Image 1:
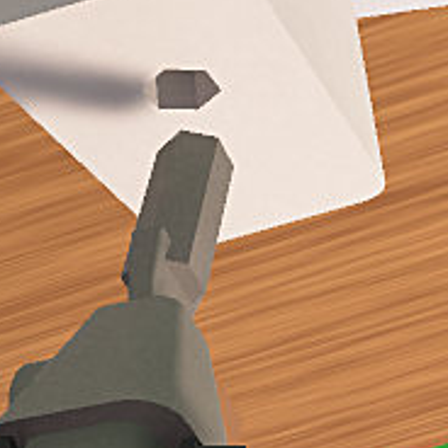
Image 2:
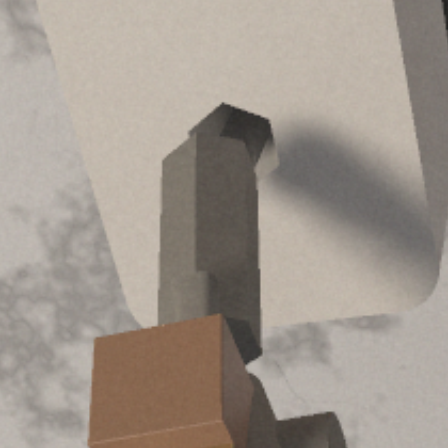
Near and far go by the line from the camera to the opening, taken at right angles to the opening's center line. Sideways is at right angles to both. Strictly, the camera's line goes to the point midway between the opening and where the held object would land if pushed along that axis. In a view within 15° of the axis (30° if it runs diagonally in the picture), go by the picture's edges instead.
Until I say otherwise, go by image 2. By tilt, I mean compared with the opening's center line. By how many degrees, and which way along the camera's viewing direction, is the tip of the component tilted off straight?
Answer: 14° toward the camera
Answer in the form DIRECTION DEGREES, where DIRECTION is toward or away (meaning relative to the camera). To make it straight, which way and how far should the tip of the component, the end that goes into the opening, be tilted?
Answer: away 14
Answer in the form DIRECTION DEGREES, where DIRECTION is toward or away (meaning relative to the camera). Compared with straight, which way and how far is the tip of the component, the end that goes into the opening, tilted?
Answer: toward 14
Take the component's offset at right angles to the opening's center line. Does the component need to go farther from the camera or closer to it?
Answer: Farther from the camera, by 1.4 mm.
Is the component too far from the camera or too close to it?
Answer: Too close to the camera, by 1.4 mm.
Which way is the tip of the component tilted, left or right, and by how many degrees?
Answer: Left, 17 degrees
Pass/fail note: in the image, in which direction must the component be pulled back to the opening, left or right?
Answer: Right
